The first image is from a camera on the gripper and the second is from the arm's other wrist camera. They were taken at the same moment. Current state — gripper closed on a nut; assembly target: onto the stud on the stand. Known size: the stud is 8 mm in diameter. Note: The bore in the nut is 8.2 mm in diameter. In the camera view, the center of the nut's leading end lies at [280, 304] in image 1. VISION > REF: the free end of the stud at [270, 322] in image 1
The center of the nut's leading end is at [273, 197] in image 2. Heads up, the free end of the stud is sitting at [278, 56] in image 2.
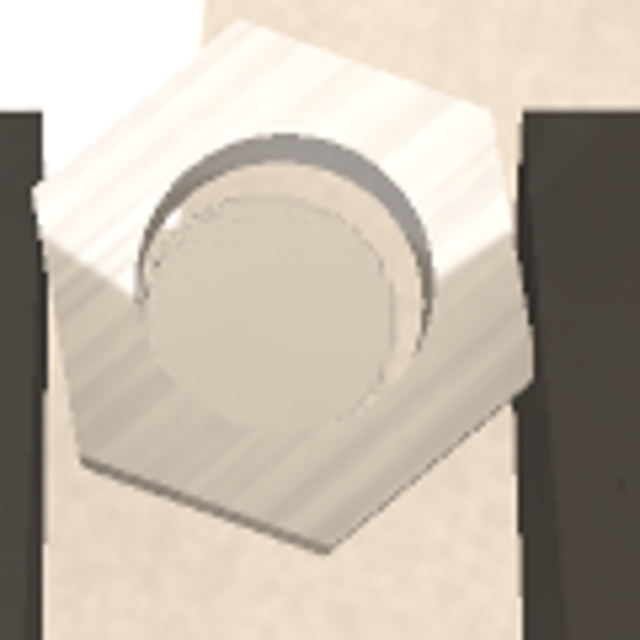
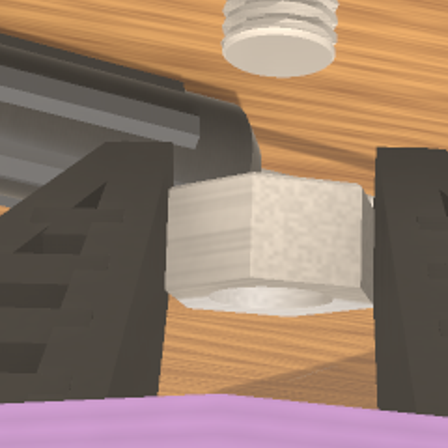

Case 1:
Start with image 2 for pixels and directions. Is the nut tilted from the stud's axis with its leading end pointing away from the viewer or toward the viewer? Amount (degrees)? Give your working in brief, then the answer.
If it were straight, the nut would be seen about 71° from end-on
It's seen about 77° from end-on
Its rear end leans 77 - 71 = 6° away from the viewer, so its leading end points toward the viewer
So: 6 deg toward
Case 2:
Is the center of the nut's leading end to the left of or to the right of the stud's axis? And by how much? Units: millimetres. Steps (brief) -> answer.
Leading end at [273, 197], stud at [278, 56]
Gap along the axis ≈ 9.9 mm
Pushed straight on, it lands at [279, 60]
Its miss has a component of 0.6 px to the right
Scale that way ≈ 14.7 px/mm
Offset = 0.6 / 14.7 = 0.0 mm
So: 0.0 mm
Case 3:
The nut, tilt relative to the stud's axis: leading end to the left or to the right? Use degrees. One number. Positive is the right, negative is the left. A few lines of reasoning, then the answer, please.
Leading end at [273, 197]
10 mm back along its center line: [269, 346]
If it were straight, that would be at [267, 343]
The difference has a component of 2.4 px to the right
At about 15.36 px/mm, that's 2.4 / 15.36 = 0.2 mm
Its rear end leans asin(0.2 / 10) = 1° that way, so its leading end points to the left
So: -1
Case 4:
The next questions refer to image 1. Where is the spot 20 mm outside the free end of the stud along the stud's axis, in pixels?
[294, 331]
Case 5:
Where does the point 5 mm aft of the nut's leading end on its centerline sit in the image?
[283, 288]
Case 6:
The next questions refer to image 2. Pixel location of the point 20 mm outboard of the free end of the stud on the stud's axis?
[266, 342]
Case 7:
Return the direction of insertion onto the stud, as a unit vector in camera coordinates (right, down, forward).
[0.05, -0.95, 0.31]
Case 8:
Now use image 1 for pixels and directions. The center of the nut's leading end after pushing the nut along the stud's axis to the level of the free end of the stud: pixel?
[269, 301]
